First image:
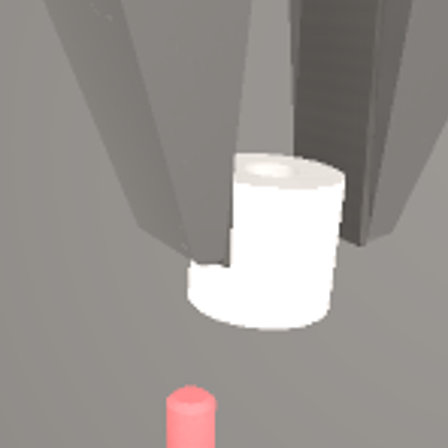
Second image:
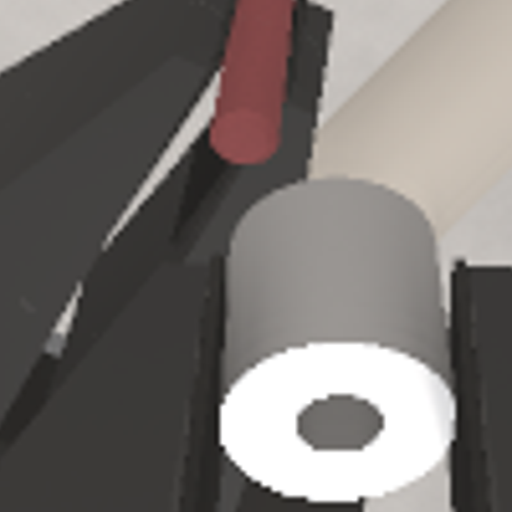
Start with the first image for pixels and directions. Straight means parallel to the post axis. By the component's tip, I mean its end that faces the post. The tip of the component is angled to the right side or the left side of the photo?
It is angled to the left side.

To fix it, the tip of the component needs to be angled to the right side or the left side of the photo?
It needs to be angled to the right side.

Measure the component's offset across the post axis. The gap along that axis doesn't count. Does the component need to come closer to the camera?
Yes.

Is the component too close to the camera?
No.

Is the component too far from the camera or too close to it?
Too far from the camera, by 3.1 mm.

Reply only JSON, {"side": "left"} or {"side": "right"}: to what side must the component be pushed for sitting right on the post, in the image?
{"side": "left"}

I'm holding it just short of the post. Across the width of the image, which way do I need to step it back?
To the left.
